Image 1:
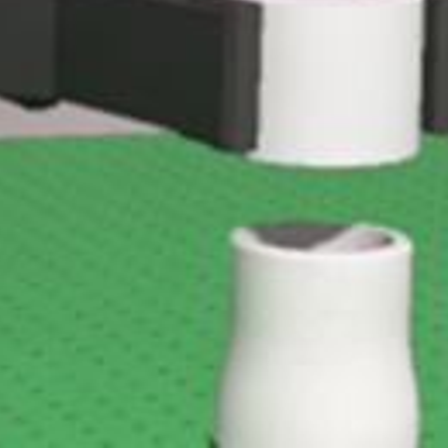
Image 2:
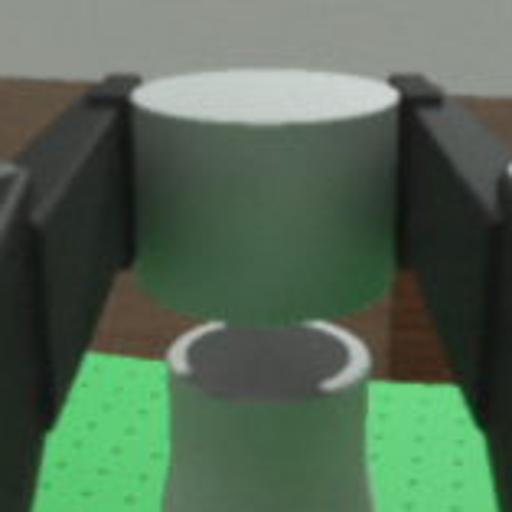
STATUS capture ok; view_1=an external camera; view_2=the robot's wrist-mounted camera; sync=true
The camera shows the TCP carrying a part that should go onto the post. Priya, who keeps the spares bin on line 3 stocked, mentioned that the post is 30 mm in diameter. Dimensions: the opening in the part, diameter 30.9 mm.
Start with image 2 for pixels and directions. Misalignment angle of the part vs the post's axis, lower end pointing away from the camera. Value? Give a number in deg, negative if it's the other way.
0
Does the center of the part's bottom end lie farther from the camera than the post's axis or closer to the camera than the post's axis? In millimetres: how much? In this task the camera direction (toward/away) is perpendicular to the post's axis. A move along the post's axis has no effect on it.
Closer, 4.2 mm
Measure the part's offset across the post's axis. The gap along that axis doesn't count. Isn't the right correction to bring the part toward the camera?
No
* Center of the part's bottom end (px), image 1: [310, 147]
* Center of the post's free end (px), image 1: [320, 237]
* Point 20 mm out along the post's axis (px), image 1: [324, 116]
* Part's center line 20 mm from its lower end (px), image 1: [314, 27]
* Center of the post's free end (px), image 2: [267, 354]
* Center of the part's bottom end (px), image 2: [265, 275]
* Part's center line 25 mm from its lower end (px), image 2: [265, 99]
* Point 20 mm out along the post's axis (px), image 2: [268, 226]
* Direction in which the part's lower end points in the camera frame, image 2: [0.00, 0.99, 0.12]
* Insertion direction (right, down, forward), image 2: [0.00, 0.99, 0.12]
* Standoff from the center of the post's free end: 14.1 mm
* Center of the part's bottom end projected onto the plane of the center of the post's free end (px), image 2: [265, 366]
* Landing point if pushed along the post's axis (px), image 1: [307, 232]
